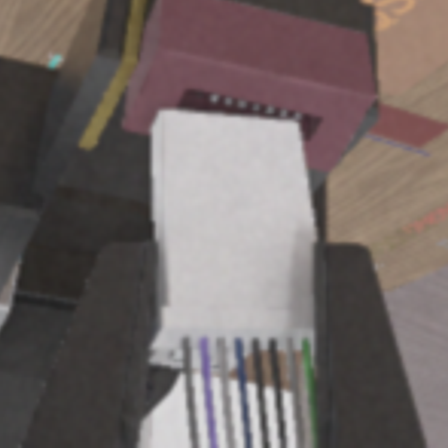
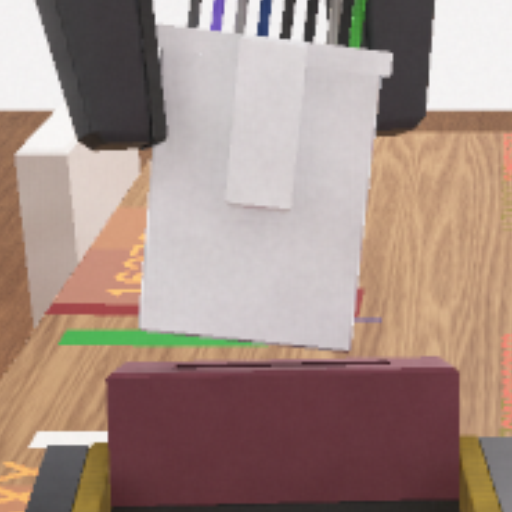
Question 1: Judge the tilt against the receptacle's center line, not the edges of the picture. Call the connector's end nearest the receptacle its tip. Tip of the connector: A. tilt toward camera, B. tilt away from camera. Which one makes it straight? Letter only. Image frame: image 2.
A
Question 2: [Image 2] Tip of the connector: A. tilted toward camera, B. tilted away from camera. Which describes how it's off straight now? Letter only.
B
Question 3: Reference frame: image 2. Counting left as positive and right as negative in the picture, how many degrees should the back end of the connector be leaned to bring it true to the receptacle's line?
7°
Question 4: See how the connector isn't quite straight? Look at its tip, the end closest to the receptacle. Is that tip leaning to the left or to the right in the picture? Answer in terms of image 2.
Left
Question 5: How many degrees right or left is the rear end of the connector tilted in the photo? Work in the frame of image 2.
7° right.
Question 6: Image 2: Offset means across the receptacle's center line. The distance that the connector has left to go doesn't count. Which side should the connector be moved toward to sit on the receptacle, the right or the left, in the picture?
right
